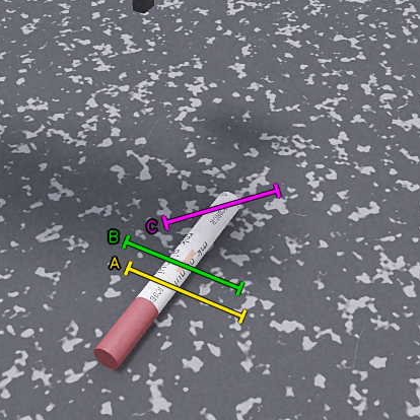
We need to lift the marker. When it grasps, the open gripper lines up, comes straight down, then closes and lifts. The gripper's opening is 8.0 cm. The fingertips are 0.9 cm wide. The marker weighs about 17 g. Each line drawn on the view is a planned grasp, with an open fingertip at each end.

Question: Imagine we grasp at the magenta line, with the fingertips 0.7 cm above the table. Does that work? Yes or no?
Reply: No
